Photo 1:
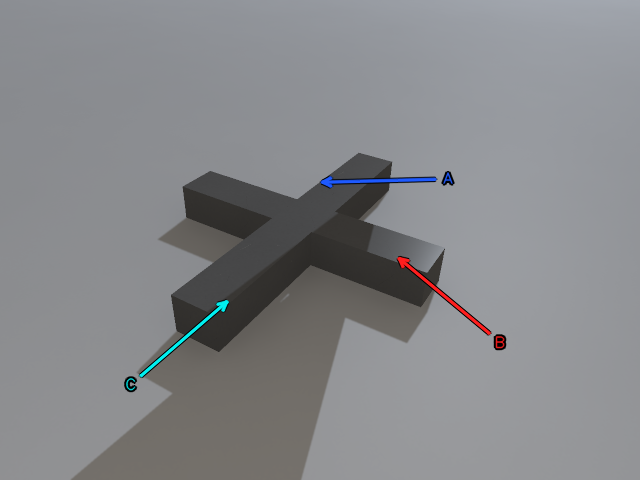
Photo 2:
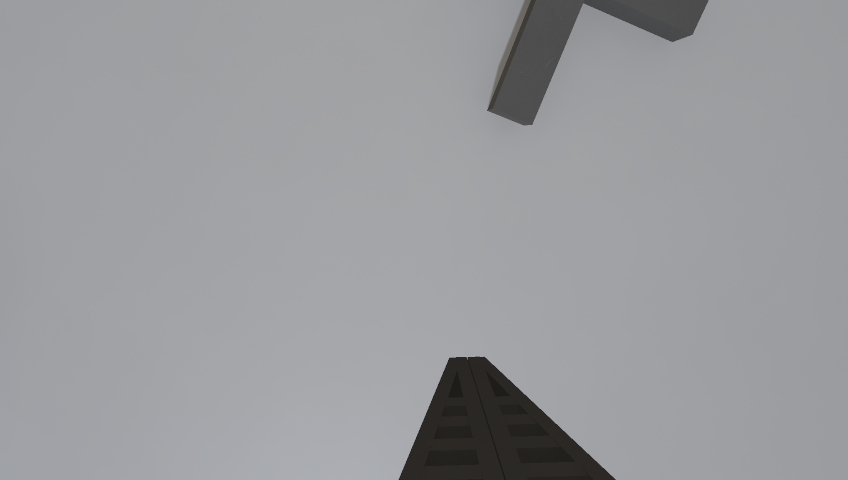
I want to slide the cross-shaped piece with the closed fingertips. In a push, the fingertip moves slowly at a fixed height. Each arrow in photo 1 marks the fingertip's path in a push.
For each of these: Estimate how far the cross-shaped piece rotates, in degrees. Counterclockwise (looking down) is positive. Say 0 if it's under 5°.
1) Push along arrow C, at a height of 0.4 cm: 0
